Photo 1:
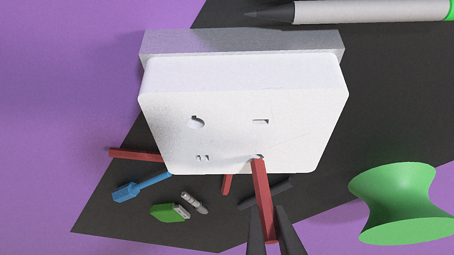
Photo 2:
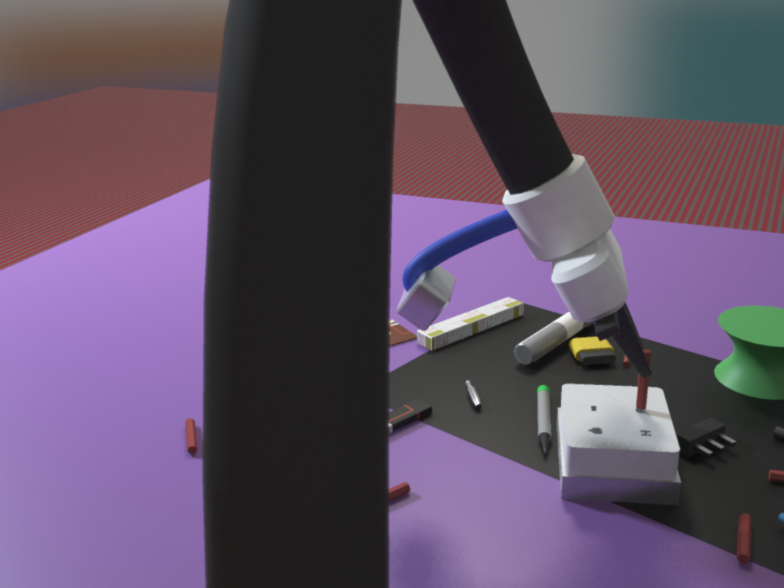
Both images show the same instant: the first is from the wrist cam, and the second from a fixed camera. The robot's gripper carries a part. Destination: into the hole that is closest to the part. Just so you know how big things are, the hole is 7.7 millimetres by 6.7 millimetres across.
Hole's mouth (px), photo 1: (256, 157)
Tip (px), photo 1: (257, 161)
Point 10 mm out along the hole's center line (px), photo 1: (258, 174)
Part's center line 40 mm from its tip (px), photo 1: (271, 241)
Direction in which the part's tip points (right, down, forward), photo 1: [-0.09, -0.81, 0.58]
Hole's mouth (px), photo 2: (640, 410)
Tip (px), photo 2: (641, 407)
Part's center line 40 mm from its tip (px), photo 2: (645, 351)
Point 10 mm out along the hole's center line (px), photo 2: (641, 397)
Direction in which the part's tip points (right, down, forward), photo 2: [0.00, 0.95, 0.30]
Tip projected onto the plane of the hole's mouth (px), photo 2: (640, 410)
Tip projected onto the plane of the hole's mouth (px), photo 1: (256, 157)

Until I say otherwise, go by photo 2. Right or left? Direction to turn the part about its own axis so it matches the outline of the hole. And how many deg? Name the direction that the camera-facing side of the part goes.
Right, 2°

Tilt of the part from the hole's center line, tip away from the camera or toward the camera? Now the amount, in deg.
Toward, 5°

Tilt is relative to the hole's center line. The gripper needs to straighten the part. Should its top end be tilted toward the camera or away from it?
toward

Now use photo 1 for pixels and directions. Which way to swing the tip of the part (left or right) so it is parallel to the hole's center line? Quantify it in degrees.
Right, 5°
